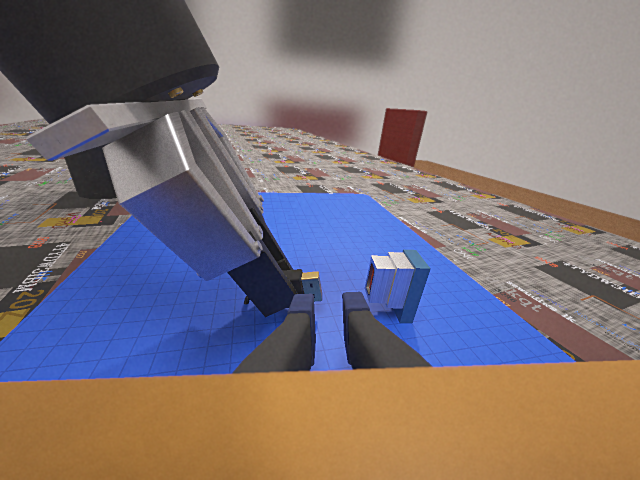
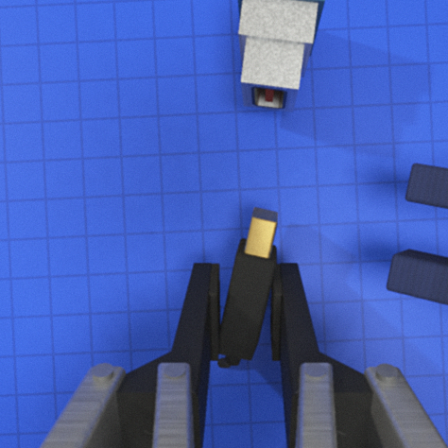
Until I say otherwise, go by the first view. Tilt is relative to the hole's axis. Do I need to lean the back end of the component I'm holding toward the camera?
Yes.
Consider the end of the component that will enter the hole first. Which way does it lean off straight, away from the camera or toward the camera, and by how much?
Toward the camera, 12°
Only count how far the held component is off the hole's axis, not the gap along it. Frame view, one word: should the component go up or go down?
up
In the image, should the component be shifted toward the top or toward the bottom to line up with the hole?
Toward the top
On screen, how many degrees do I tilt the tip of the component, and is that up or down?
7°, down
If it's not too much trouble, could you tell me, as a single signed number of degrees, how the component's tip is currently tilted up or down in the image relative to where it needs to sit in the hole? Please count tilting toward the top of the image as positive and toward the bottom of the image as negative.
+7°
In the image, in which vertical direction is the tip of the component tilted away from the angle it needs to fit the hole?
Up
